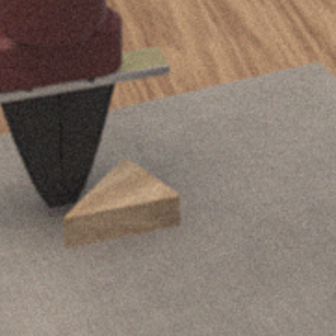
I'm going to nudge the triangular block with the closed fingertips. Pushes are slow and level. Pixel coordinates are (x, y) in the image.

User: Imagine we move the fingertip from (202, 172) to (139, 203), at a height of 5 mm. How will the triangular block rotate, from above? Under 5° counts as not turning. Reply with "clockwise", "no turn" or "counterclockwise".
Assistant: no turn
